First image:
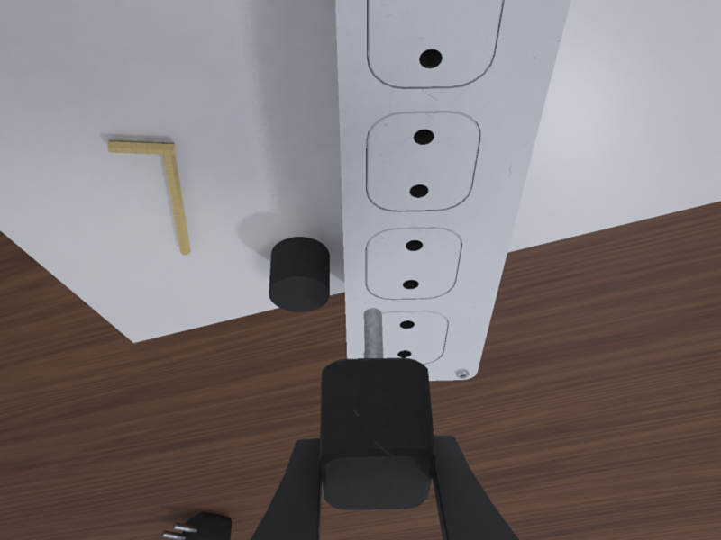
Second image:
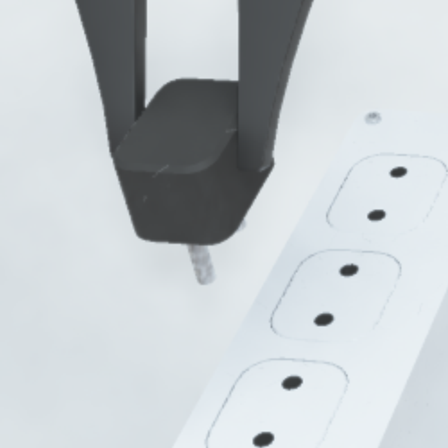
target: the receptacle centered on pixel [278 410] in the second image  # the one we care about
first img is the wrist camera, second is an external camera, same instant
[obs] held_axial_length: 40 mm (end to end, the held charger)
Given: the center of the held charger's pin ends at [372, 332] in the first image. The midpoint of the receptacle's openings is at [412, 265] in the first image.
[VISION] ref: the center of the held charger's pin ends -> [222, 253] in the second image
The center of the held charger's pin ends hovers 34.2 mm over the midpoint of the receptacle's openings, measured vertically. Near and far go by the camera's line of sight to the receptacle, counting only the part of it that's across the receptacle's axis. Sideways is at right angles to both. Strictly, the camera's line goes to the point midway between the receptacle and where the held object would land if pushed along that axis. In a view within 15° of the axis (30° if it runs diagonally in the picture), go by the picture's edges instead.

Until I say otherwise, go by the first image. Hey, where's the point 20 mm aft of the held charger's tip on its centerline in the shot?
[374, 404]
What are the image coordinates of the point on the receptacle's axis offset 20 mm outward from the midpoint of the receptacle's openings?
[417, 320]
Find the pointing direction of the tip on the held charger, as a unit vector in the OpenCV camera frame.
[-0.02, -0.80, 0.60]
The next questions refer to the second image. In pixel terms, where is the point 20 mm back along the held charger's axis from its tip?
[204, 188]
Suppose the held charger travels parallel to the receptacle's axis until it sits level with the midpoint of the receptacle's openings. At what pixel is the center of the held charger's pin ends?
[250, 358]
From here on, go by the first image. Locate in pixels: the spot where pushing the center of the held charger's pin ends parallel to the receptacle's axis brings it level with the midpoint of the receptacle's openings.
[367, 231]
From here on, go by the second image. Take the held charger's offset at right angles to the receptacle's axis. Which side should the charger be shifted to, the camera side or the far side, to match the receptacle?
The camera side, 21.1 mm.
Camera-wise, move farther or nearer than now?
Nearer
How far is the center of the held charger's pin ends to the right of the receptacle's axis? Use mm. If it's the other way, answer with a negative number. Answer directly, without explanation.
-3.2
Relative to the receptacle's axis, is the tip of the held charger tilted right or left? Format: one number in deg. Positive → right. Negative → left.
1
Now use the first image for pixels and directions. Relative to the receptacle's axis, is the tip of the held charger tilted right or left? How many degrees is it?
Right, 1 degree
